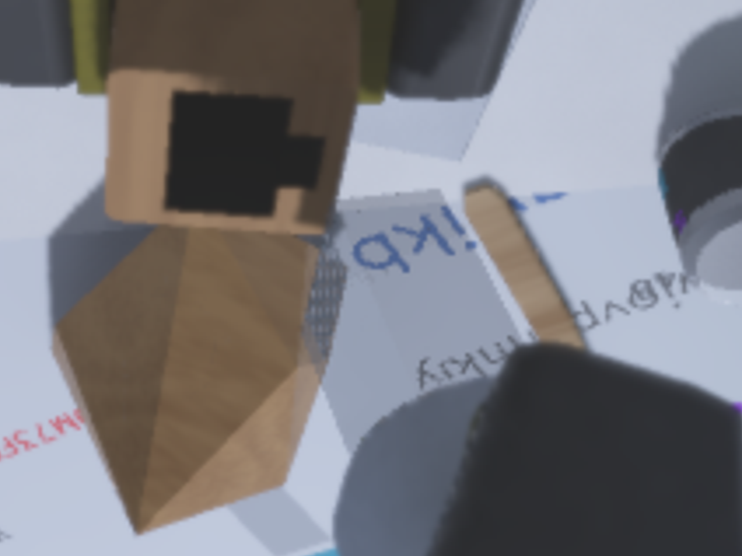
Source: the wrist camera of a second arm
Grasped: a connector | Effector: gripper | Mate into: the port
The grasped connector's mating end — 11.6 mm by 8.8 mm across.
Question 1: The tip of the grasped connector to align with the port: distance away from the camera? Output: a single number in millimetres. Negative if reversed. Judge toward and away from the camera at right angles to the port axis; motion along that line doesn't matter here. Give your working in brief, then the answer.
Leading end at (366, 260), port at (225, 157)
Gap along the axis ≈ 3.6 mm
Pushed straight in, it lands at (365, 212)
Its miss has a component of 52.7 px away from the camera
Scale that way ≈ 9.88 px/mm
Offset = 52.7 / 9.88 = 5.3 mm
Answer: -5.3
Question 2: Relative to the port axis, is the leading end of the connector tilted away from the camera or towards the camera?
Away
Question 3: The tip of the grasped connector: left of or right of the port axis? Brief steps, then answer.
Leading end at (366, 260), port at (225, 157)
Gap along the axis ≈ 3.6 mm
Pushed straight in, it lands at (365, 212)
Its miss has a component of 141.0 px right
Scale that way ≈ 16.79 px/mm
Offset = 141.0 / 16.79 = 8.4 mm
Answer: Right
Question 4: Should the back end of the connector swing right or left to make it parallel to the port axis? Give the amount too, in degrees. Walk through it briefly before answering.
Leading end at (366, 260)
10 mm back along its center line: (425, 392)
If it were straight, that would be at (369, 410)
The difference has a component of 54.9 px right
At about 18.25 px/mm, that's 54.9 / 18.25 = 3.0 mm
Its back end leans asin(3.0 / 10) = 17° that way, so its leading end points left
Answer: 17° left
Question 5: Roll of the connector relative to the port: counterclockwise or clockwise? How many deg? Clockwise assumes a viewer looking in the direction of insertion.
4° clockwise
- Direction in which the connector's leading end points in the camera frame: [-0.22, -0.67, 0.71]
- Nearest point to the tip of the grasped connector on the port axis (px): (223, 206)
